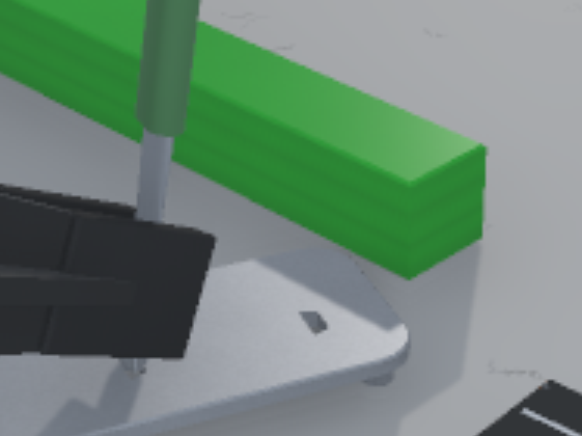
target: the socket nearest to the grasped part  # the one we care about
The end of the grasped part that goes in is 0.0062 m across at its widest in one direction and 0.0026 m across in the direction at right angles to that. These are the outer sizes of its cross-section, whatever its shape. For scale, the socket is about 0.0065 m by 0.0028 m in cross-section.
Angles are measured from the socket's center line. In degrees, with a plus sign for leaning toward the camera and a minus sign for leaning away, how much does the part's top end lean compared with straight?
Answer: -2°
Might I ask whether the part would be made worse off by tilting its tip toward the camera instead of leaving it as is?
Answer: Yes
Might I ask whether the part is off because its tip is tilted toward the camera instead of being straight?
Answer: Yes
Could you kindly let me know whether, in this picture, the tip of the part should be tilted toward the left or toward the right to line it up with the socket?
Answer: The tip should be tilted toward the right.
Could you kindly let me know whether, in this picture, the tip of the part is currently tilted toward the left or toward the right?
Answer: The tip is tilted toward the left.
